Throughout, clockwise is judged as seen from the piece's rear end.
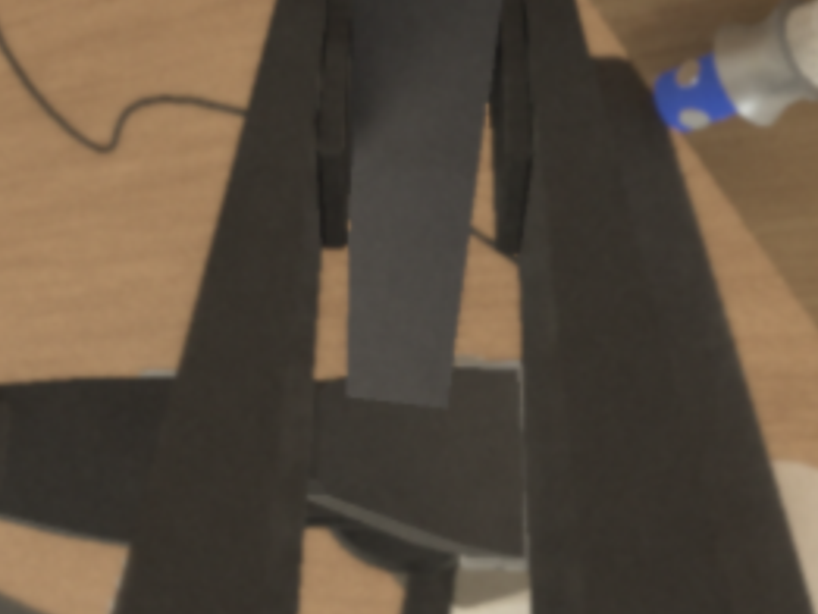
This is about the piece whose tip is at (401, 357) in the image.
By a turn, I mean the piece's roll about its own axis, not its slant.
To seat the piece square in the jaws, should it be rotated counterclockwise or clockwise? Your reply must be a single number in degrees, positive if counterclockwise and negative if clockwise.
5
